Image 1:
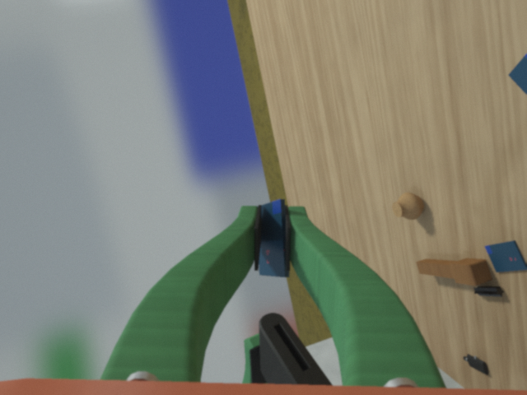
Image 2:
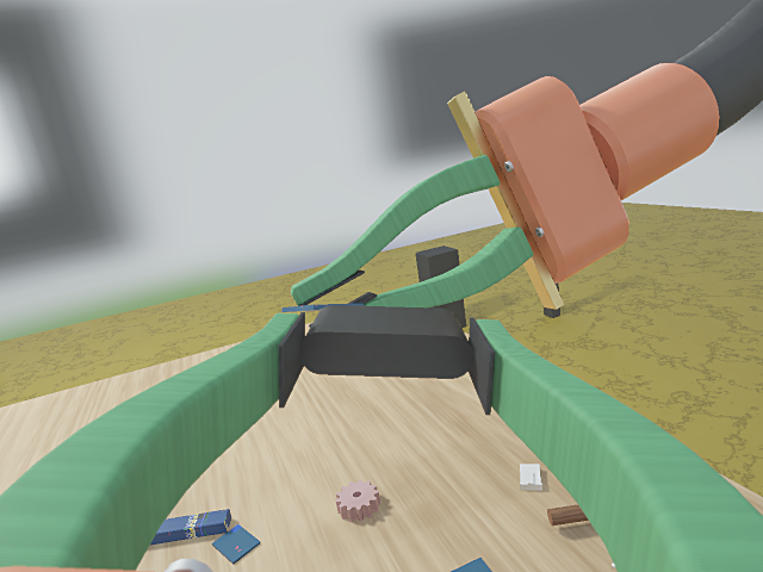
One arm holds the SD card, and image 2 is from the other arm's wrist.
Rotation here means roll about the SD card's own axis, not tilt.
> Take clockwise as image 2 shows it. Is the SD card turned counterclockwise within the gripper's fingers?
no
